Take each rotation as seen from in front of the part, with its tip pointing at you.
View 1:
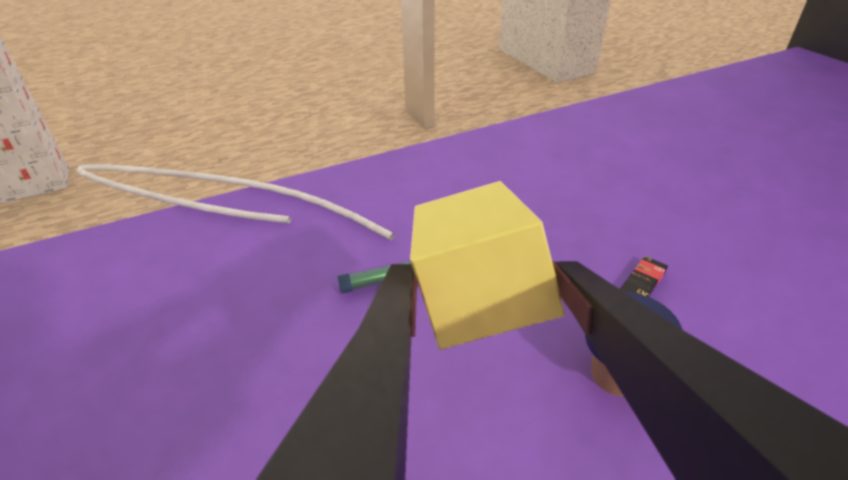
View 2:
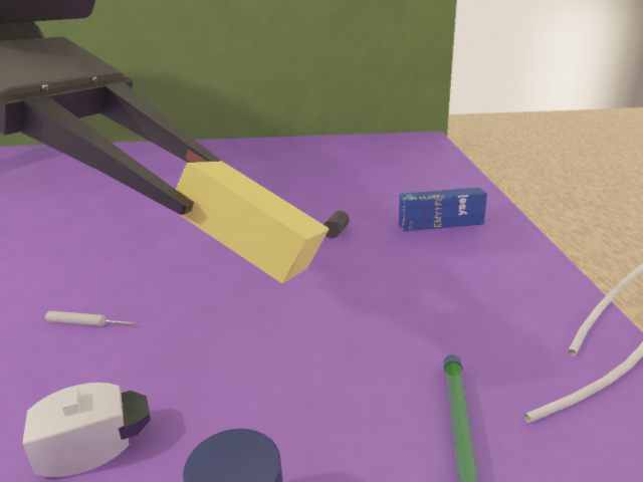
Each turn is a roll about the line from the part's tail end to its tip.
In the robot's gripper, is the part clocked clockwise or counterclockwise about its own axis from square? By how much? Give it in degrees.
Clockwise, 16 degrees
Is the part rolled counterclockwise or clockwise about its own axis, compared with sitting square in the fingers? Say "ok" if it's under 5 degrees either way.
Clockwise
